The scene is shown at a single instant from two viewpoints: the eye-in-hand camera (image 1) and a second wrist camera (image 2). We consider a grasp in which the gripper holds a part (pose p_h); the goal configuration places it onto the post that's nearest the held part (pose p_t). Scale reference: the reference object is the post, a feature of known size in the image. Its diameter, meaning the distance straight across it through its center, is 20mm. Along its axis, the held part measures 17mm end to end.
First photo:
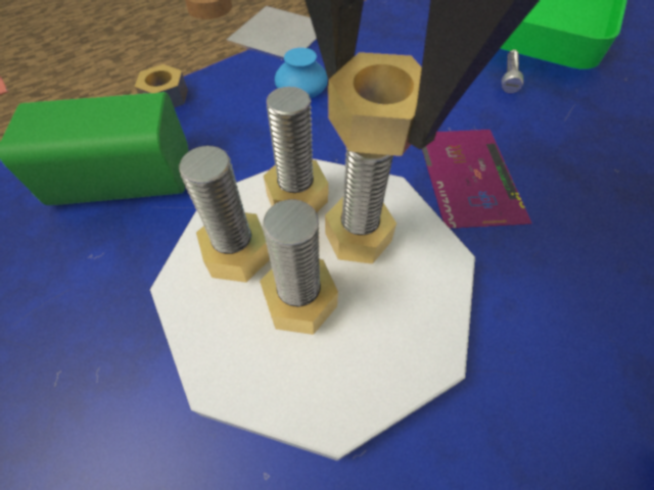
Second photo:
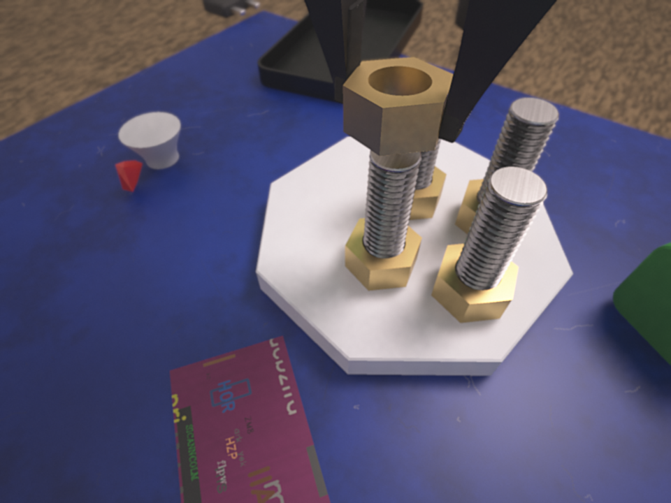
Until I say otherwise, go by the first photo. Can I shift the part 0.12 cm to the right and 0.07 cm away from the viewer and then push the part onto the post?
No. That move goes the wrong way. Tilt the part's rear end 3° away from the viewer, pivoting on its lower end. Move the part 0.12 cm to the left and 0.07 cm away from the viewer. Then push it straight on.

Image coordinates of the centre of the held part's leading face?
(377, 122)

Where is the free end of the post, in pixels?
(371, 142)

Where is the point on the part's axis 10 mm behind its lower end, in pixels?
(380, 100)

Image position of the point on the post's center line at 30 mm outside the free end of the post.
(380, 73)

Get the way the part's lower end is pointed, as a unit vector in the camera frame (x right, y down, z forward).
[0.01, 0.49, 0.87]

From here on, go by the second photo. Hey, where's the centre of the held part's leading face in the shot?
(395, 127)

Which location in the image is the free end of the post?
(395, 153)

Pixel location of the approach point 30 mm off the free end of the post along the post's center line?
(405, 75)

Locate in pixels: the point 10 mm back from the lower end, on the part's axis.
(397, 100)

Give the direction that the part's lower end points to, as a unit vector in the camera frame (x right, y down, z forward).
[0.02, 0.66, 0.75]

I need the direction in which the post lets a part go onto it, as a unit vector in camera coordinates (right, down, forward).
[0.01, 0.62, 0.78]

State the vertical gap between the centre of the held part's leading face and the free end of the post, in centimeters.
1.06

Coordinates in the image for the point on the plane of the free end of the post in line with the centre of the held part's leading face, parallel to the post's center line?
(392, 152)

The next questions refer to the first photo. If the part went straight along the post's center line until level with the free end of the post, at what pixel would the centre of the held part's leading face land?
(374, 144)

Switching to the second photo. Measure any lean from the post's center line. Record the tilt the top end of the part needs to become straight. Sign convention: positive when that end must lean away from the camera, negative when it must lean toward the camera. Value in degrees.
-3°
